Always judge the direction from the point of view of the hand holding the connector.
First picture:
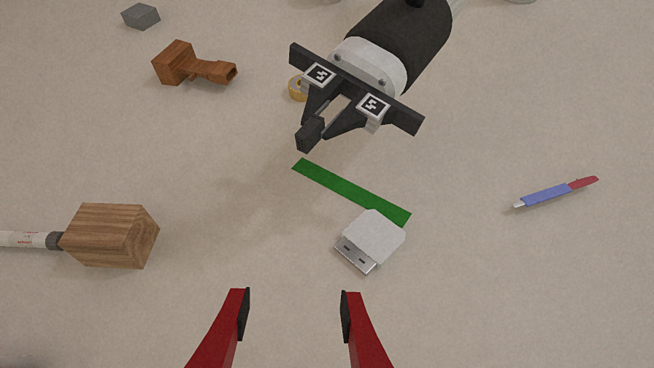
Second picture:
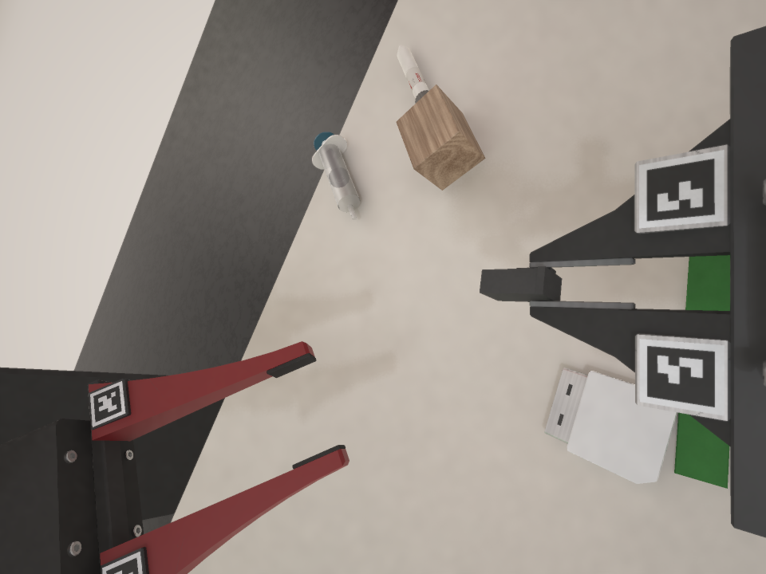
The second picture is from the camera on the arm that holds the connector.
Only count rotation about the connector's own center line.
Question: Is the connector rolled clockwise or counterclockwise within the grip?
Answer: clockwise
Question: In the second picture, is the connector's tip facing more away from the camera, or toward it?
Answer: away
